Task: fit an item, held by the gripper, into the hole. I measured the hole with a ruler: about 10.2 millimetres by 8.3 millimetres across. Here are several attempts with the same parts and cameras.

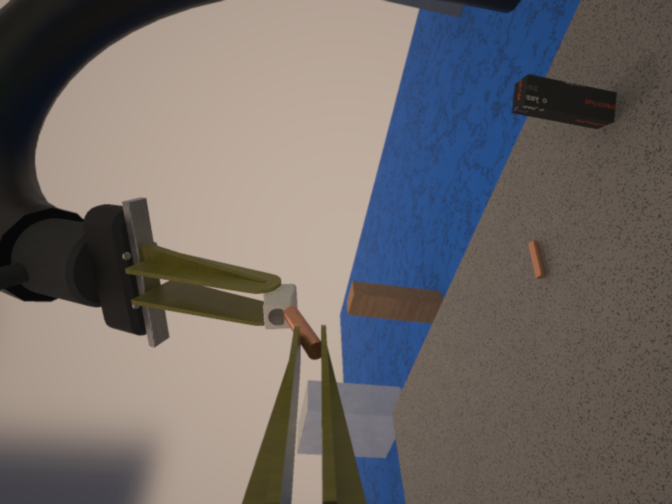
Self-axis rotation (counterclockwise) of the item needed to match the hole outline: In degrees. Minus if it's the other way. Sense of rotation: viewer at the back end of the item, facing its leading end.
-0.4

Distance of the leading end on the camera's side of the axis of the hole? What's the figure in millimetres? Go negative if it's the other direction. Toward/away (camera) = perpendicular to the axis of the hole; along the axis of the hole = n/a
4
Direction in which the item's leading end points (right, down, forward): [-0.42, -0.31, 0.85]
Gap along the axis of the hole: 1 mm

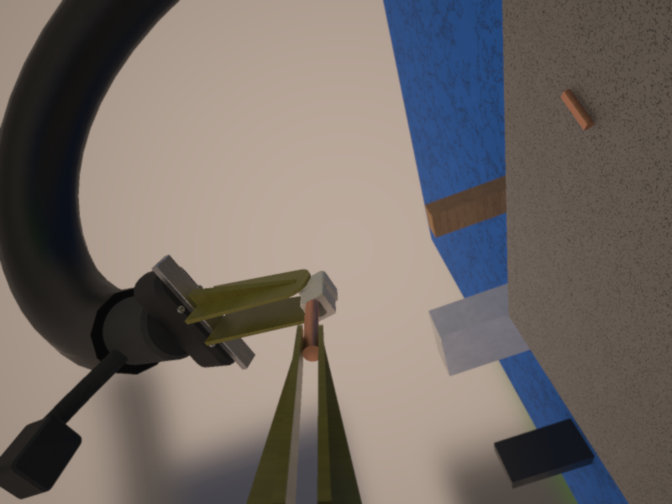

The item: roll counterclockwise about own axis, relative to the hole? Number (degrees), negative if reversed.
-31.3

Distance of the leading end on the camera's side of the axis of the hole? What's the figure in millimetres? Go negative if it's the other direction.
4

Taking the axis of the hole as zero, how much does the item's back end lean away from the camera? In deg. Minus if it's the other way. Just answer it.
0.0
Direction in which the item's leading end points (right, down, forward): [-0.05, -0.44, 0.90]
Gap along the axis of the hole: 3 mm

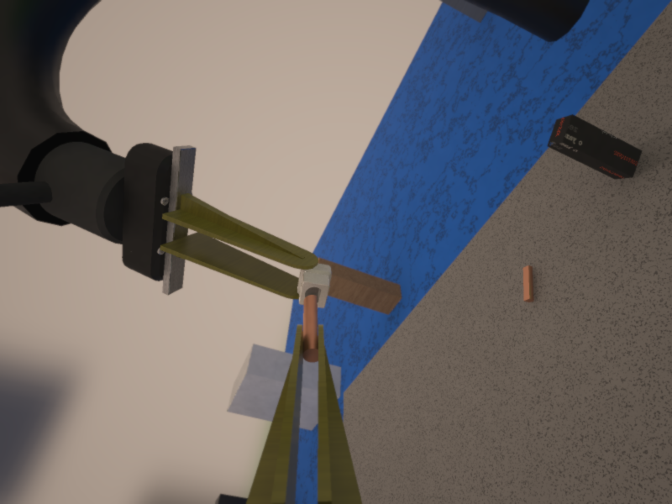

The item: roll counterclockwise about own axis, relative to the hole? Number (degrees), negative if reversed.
13.0

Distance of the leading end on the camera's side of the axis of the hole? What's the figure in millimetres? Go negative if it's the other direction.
2

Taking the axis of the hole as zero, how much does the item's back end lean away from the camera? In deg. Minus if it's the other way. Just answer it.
9.5
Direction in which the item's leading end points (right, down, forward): [-0.07, -0.54, 0.84]
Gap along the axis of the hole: 10 mm

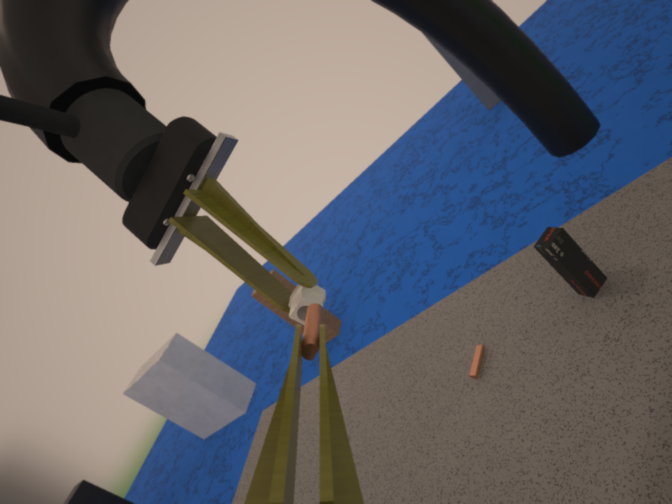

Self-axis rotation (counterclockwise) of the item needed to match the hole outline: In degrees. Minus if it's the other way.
-3.4

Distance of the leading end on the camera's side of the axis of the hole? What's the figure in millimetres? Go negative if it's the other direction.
10

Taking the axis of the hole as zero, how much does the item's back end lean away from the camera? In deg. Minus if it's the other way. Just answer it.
0.2
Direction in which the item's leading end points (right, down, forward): [-0.01, -0.35, 0.94]
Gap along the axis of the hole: 13 mm

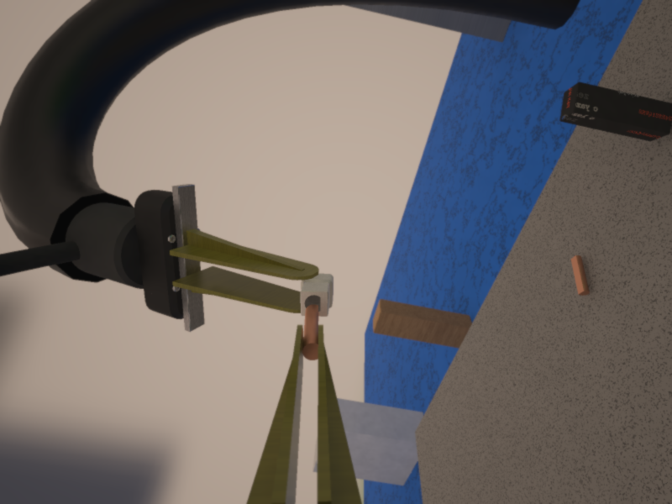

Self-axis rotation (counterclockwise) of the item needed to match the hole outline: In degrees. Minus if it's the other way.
0.0

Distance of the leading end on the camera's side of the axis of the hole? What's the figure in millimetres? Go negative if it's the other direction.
-4

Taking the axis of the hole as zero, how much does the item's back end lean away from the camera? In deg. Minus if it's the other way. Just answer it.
1.4
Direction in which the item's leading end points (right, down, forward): [-0.06, -0.33, 0.94]
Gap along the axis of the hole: 1 mm

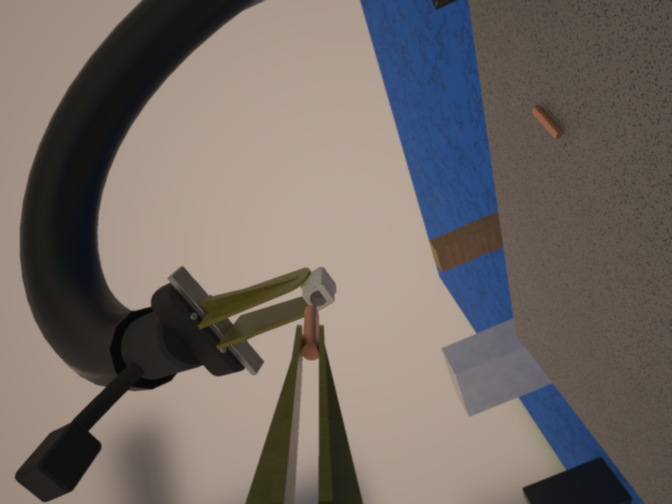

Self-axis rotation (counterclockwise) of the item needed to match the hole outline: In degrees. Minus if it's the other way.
21.4

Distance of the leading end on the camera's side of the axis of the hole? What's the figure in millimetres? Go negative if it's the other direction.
4

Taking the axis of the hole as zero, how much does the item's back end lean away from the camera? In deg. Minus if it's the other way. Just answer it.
0.0
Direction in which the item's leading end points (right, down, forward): [-0.06, -0.33, 0.94]
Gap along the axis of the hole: 25 mm

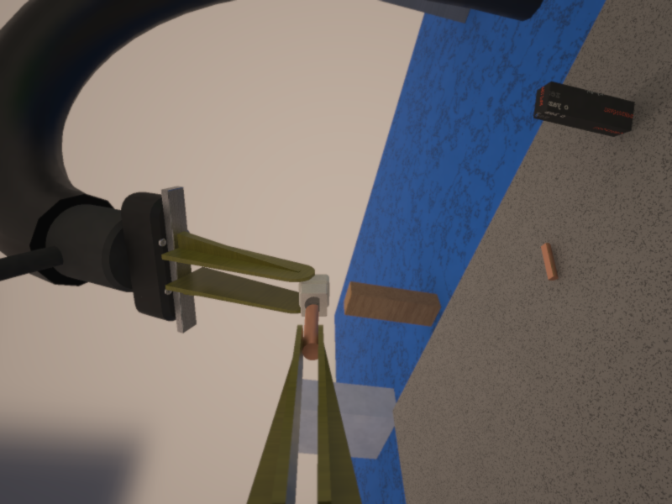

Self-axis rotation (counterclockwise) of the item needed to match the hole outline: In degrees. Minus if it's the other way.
0.0

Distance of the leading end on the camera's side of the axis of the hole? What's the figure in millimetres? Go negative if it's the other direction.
0

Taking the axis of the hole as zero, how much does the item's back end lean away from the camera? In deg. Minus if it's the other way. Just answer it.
0.0
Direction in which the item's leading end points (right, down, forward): [-0.06, -0.33, 0.94]
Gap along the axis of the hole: 8 mm
